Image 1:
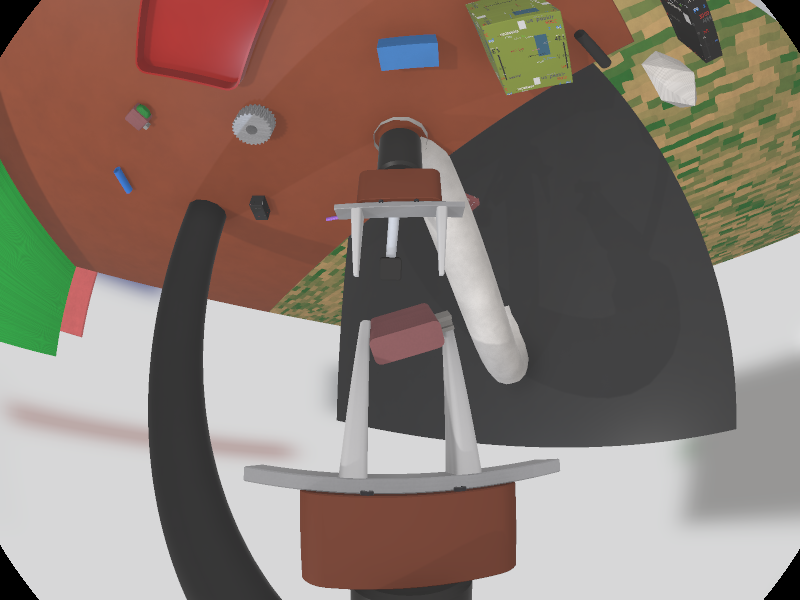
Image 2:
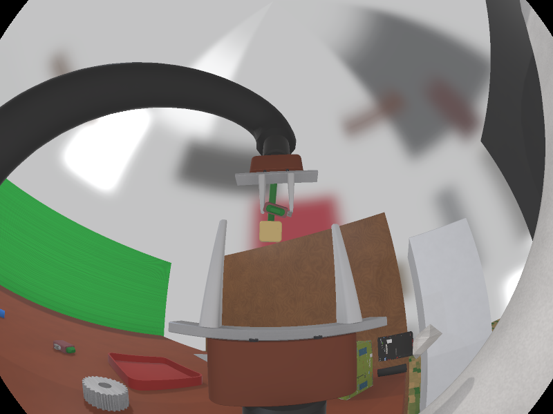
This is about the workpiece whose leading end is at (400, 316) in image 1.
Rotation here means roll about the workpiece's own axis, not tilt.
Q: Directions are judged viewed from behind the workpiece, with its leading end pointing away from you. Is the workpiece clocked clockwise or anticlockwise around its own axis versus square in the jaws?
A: anticlockwise
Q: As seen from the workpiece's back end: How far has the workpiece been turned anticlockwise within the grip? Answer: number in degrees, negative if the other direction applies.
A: 19.9
